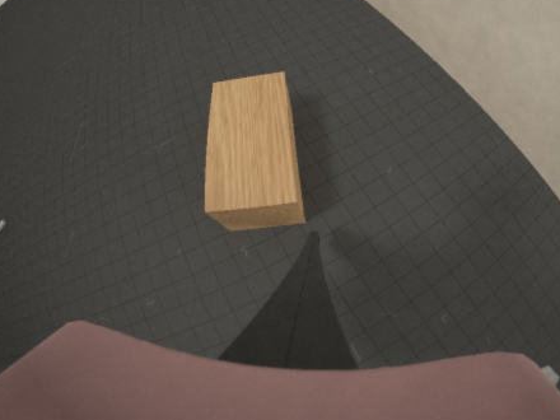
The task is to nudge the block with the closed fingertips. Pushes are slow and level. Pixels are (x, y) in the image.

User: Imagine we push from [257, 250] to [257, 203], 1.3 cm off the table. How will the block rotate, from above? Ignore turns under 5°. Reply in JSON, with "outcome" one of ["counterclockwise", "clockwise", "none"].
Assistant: {"outcome": "none"}
